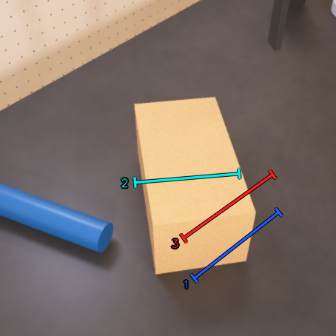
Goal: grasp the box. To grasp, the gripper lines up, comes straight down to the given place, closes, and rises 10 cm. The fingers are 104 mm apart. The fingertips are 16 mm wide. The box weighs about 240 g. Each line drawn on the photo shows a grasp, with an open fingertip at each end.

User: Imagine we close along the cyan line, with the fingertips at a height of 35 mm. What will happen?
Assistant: It's held firmly, and lifts cleanly.
